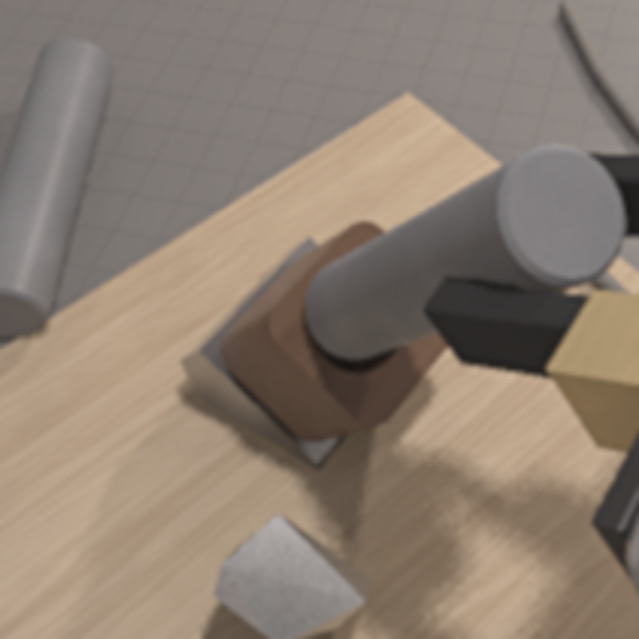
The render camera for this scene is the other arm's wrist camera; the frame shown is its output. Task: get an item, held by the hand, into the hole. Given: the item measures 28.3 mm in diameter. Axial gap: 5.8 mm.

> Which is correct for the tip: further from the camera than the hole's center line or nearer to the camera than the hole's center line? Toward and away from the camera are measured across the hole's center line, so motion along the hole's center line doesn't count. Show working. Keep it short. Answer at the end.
Tip at [352, 309], hole at [356, 323]
Gap along the axis ≈ 5.8 mm
Pushed straight in, it lands at [344, 313]
Its miss has a component of 6.8 px nearer to the camera
Scale that way ≈ 3.24 px/mm
Offset = 6.8 / 3.24 = 2.1 mm
Answer: nearer
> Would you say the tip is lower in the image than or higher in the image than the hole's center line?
higher
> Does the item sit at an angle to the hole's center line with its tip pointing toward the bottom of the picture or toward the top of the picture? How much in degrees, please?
1° up
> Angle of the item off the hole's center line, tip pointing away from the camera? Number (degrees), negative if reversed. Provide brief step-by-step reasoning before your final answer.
Tip at [352, 309]
50 mm back along its center line: [421, 278]
If it were straight, that would be at [432, 269]
The difference has a component of 13.8 px nearer to the camera
At about 3.57 px/mm, that's 13.8 / 3.57 = 3.9 mm
Its back end leans asin(3.9 / 50) = 4° that way, so its tip points further from the camera
Answer: 4
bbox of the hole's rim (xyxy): [309, 274, 402, 373]
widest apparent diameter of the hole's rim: 100 px
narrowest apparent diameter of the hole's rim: 92 px
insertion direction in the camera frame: [-0.53, 0.28, 0.80]
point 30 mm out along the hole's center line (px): [402, 302]
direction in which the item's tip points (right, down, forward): [-0.48, 0.25, 0.84]
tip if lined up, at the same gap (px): [365, 319]
